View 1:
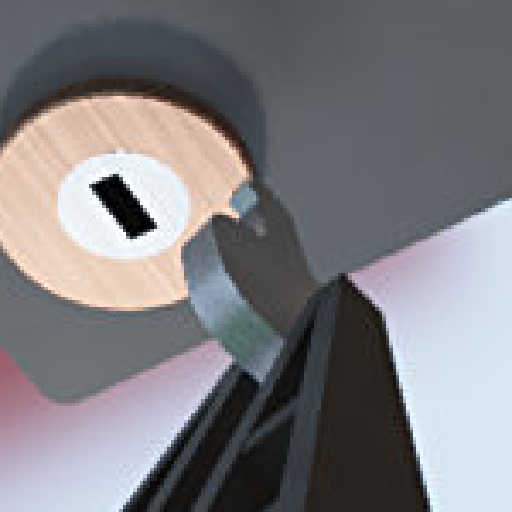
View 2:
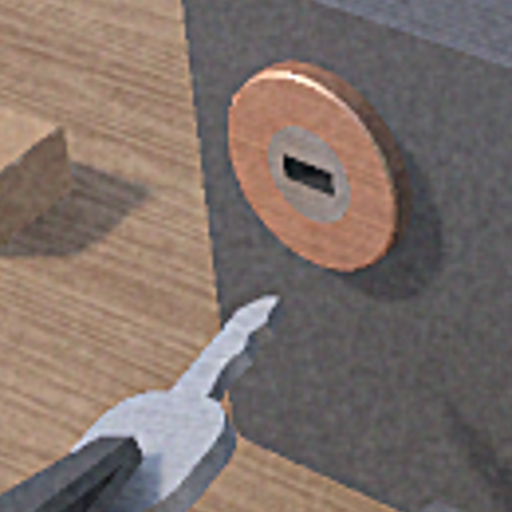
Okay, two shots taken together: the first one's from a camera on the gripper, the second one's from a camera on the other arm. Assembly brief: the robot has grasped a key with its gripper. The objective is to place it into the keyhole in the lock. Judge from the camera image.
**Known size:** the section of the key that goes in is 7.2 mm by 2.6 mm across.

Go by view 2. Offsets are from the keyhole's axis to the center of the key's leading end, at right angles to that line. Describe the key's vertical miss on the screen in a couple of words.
Too far down

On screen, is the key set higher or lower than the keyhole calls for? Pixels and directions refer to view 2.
lower

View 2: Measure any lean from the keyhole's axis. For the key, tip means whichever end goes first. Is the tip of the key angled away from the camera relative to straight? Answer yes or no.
no

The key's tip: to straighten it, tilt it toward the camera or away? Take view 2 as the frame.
Away, by 5°.

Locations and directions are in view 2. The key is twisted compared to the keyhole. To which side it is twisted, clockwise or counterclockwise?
Counterclockwise

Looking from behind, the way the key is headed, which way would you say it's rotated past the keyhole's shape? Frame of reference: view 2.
Counterclockwise.

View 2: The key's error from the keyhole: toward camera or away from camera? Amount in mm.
Away from camera, 10 mm.

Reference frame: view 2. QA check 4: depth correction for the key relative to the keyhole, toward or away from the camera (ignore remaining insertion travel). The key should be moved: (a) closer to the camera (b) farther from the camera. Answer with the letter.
a

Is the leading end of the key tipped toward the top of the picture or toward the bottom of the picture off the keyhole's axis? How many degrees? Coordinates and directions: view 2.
10 deg up
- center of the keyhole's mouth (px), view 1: (124, 206)
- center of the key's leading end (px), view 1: (250, 189)
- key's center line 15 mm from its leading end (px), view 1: (270, 255)
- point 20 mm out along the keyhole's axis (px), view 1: (108, 325)
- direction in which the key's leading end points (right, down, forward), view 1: [-0.30, -0.37, 0.88]
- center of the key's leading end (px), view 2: (276, 305)
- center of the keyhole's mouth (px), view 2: (308, 175)
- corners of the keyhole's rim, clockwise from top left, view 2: (283, 153), (332, 172), (334, 196), (285, 177)
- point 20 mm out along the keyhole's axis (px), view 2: (202, 253)
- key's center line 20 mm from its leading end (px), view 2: (185, 413)
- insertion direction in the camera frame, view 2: [0.64, -0.58, 0.51]
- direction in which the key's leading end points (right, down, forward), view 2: [0.56, -0.73, 0.40]
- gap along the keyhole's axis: 8 mm
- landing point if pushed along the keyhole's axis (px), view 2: (316, 273)
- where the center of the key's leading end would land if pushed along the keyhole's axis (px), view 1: (250, 146)

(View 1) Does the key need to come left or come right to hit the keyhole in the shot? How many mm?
Left, 12 mm

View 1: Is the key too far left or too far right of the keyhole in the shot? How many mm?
Right, 12 mm
